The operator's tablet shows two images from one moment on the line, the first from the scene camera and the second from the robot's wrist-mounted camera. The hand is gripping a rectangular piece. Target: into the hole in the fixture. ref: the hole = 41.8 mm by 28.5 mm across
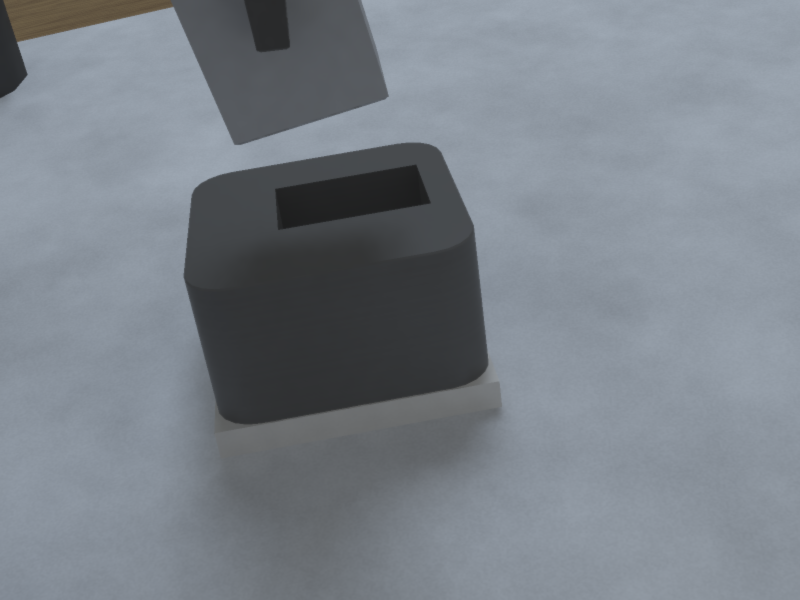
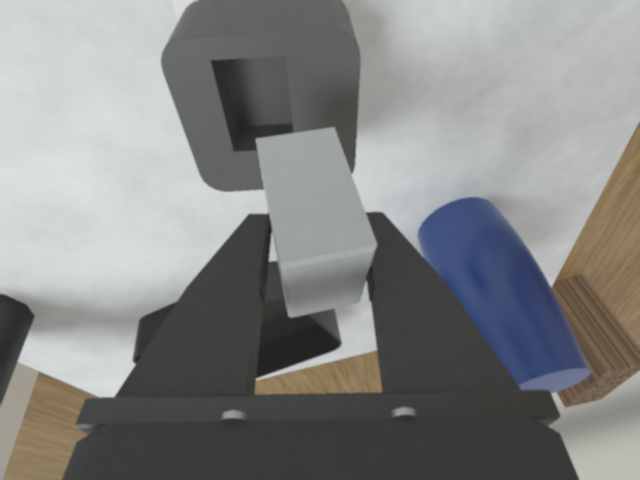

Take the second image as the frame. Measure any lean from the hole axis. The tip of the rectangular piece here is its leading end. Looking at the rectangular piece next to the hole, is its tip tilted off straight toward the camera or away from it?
Its tip is tilted off toward the camera.

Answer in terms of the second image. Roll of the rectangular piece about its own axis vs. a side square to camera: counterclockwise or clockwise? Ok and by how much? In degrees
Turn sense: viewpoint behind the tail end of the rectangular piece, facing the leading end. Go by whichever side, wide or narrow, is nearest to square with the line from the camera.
clockwise, 8°

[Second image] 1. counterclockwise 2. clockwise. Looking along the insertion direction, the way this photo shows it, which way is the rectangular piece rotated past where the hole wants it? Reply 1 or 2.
2

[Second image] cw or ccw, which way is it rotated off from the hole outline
cw

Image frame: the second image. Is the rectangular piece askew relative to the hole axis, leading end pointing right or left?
left

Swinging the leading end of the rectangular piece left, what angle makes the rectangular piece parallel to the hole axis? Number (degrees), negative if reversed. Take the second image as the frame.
-11

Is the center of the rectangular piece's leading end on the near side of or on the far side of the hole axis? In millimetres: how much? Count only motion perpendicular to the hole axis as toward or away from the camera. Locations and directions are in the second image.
far side, 4.0 mm
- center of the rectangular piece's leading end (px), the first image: [309, 99]
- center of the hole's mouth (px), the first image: [350, 195]
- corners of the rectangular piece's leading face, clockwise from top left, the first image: [239, 98], [374, 55], [384, 99], [240, 144]
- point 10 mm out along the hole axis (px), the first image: [344, 162]
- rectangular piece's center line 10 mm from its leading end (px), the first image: [296, 64]
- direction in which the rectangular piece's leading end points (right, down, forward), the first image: [0.27, 0.73, 0.63]
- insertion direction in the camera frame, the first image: [0.13, 0.86, 0.49]
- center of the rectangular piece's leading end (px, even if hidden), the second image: [296, 171]
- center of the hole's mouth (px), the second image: [256, 108]
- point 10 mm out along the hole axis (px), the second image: [255, 121]
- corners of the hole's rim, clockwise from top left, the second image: [210, 60], [285, 55], [294, 147], [233, 151]
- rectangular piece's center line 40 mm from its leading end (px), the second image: [321, 264]
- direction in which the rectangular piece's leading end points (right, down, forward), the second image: [-0.23, -0.83, 0.51]
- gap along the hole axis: 34.8 mm
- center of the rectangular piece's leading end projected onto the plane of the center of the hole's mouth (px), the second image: [295, 120]
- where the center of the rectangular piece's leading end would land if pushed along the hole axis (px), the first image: [331, 223]
